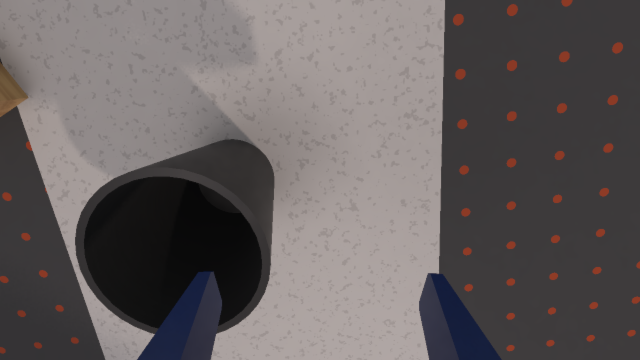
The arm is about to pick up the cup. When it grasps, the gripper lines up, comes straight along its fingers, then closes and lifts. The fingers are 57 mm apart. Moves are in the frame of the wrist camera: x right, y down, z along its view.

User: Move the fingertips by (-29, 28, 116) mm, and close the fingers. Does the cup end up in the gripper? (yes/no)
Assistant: no

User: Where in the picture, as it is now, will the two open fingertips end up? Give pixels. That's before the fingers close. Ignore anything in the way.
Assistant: (224, 275) and (319, 276)

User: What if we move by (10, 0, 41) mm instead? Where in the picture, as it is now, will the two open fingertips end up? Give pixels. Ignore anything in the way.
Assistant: (272, 255) and (417, 256)
